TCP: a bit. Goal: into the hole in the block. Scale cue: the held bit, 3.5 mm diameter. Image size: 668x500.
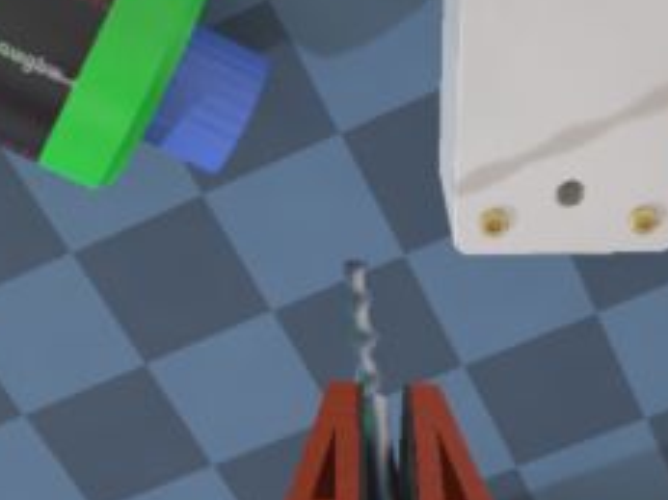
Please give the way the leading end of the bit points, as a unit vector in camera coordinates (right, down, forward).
[-0.04, -0.44, 0.90]
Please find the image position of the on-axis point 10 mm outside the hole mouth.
(585, 229)
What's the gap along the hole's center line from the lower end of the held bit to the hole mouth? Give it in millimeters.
8.2 mm
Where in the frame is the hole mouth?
(571, 194)
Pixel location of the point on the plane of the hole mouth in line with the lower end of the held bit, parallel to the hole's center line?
(354, 235)
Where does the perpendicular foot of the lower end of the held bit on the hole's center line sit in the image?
(582, 222)
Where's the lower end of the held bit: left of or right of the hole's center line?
Left
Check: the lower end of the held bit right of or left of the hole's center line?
Left
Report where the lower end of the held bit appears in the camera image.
(355, 264)
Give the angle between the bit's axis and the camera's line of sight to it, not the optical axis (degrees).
31
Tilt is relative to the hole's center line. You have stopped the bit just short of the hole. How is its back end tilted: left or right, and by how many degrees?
Right, 2°
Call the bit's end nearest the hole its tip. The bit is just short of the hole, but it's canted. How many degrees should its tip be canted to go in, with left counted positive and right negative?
-2°
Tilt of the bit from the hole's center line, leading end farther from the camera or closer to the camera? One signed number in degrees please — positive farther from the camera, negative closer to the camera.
-1
